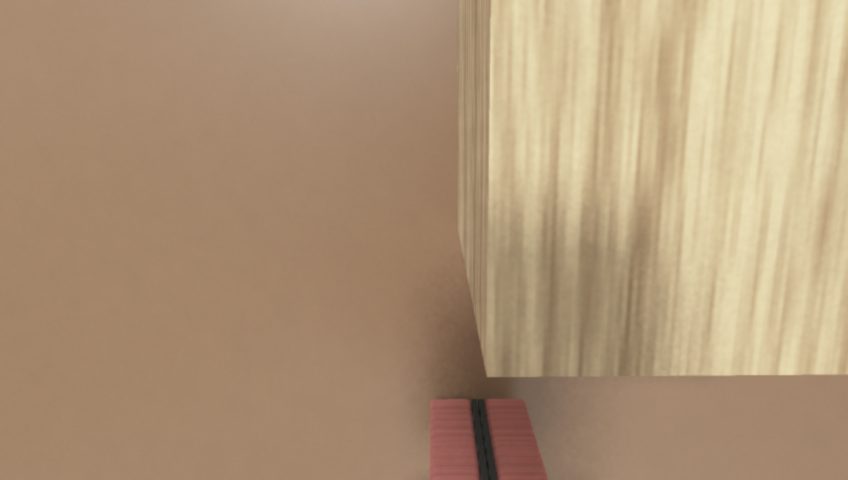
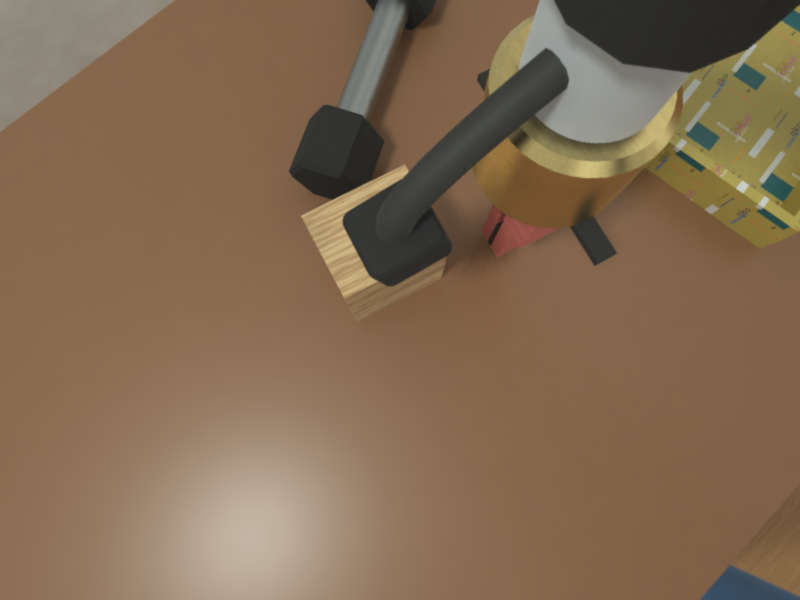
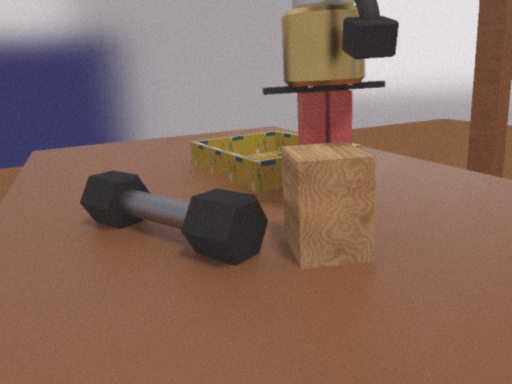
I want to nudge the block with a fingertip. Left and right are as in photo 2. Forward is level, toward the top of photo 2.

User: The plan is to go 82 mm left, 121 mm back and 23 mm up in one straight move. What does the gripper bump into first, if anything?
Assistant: The block
